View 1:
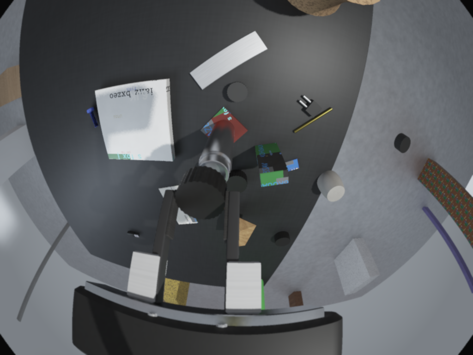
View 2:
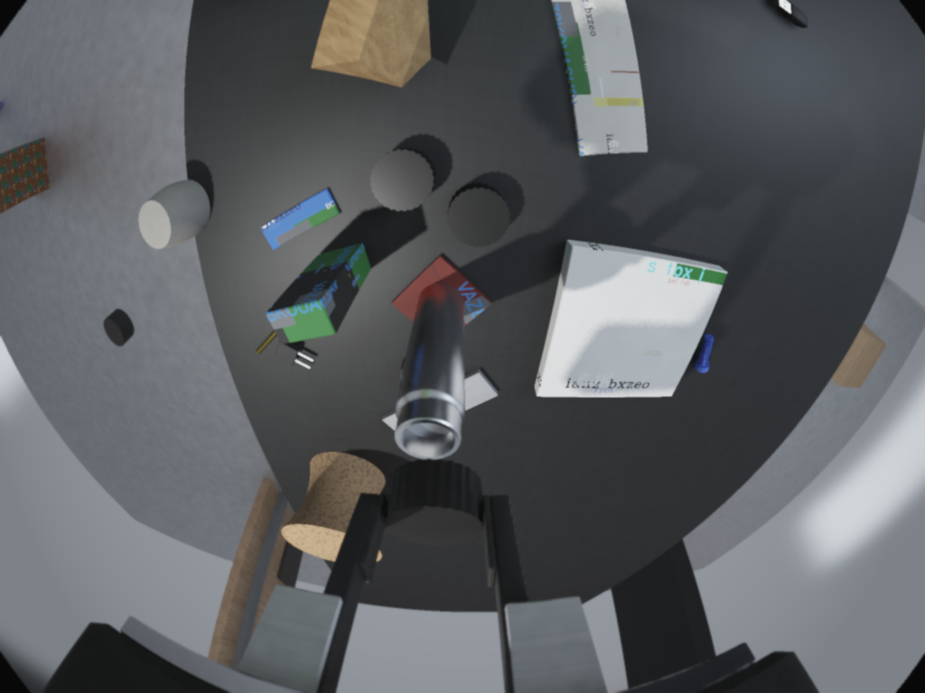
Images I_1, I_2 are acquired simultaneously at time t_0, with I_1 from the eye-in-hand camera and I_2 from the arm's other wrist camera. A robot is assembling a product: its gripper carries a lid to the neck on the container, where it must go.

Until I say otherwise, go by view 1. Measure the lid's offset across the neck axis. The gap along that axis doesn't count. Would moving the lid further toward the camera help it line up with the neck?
No
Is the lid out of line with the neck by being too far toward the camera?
Yes
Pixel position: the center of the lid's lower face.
(204, 185)
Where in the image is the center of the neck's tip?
(212, 174)
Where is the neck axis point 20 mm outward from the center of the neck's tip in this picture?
(209, 191)
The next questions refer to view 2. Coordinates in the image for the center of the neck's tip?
(427, 440)
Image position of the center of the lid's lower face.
(435, 484)
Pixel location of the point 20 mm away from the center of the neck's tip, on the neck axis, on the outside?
(423, 487)
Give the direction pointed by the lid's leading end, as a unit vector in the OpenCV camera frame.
[-0.01, -0.58, 0.81]
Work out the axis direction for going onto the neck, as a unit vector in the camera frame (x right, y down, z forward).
[0.00, -0.58, 0.81]
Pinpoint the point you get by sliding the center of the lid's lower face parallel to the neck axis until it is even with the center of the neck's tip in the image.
(437, 445)
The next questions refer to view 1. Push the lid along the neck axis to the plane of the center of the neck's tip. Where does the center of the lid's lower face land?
(207, 171)
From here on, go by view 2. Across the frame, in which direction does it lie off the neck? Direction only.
right
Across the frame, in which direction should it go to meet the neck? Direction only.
left
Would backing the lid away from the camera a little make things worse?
Yes
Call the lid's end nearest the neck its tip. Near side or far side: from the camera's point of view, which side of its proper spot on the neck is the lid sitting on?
Far side
